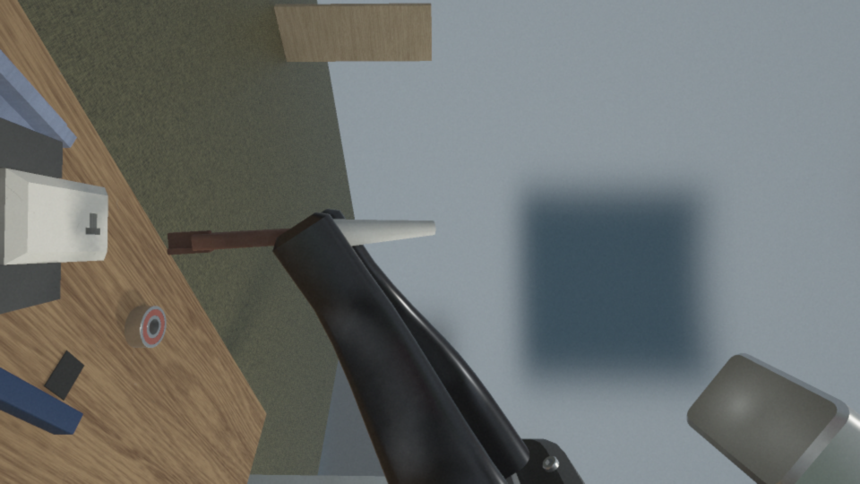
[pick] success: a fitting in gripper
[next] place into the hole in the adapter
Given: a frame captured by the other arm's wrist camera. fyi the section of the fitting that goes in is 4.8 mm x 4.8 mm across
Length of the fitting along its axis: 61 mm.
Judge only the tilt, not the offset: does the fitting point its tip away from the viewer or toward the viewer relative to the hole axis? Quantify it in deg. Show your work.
If it were straight, the fitting would be seen about 63° from end-on
It's seen about 74° from end-on
Its rear end leans 74 - 63 = 11° away from the viewer, so its tip points toward the viewer
=> 11° toward
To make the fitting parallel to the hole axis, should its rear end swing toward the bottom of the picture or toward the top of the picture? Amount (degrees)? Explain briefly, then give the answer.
Tip at x=169, y=243
50 mm back along its center line: x=390, y=230
If it were straight, that would be at x=393, y=245
The difference has a component of 14.5 px toward the top of the picture
At about 4.17 px/mm, that's 14.5 / 4.17 = 3.5 mm
Its rear end leans asin(3.5 / 50) = 4° that way, so its tip points toward the bottom of the picture
=> 4° down
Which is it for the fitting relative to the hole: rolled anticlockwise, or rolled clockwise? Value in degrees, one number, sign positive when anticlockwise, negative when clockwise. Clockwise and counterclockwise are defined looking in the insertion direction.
+6
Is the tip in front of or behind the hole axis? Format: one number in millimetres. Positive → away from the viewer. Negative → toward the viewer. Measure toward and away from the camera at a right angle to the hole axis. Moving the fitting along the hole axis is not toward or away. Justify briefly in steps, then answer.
Tip at x=169, y=243, hole at x=93, y=223
Gap along the axis ≈ 21.2 mm
Pushed straight in, it lands at x=71, y=242
Its miss has a component of 22.5 px toward the viewer
Scale that way ≈ 3.12 px/mm
Offset = 22.5 / 3.12 = 7.2 mm
=> -7.2
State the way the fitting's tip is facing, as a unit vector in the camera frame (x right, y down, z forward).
[-0.97, 0.06, -0.24]
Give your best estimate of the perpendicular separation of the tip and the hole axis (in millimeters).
8.4
